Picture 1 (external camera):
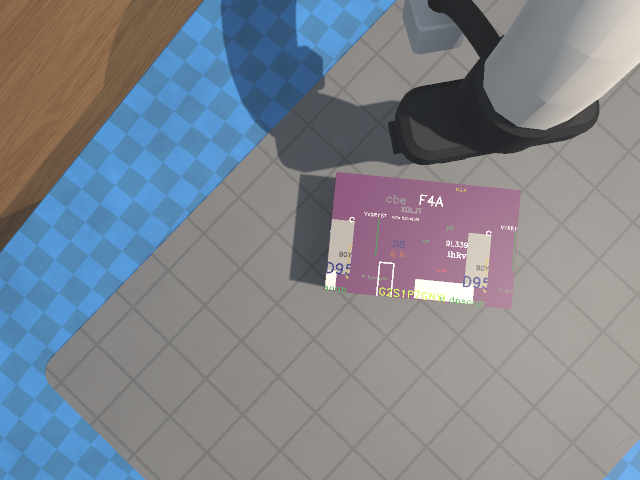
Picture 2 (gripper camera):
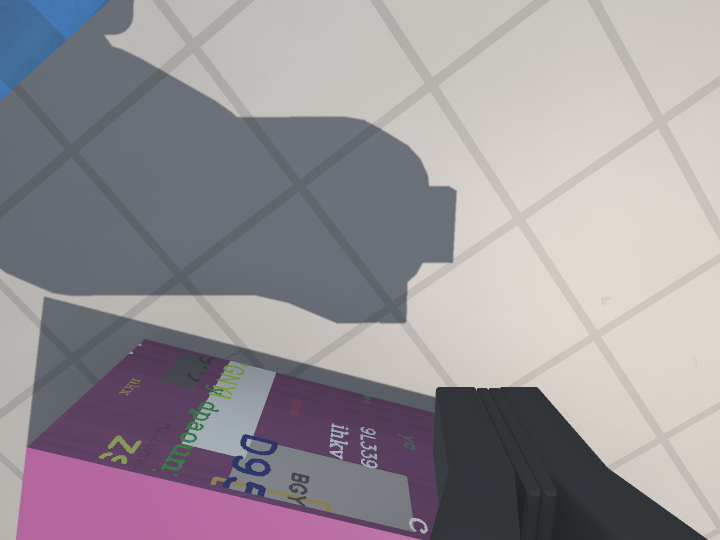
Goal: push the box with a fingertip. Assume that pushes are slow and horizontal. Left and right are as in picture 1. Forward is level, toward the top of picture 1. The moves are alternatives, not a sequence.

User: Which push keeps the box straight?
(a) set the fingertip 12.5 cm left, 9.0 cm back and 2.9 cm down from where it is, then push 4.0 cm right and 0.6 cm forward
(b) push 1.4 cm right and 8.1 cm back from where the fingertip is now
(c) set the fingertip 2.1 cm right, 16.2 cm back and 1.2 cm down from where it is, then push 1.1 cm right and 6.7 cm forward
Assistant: (a)

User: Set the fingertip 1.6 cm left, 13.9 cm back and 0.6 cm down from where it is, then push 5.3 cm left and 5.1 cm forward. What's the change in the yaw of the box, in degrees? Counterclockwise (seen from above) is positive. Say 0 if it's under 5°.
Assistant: -21

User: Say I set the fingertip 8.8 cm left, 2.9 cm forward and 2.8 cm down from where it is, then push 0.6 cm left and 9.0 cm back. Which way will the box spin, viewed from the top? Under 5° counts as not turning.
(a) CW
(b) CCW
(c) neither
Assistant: b
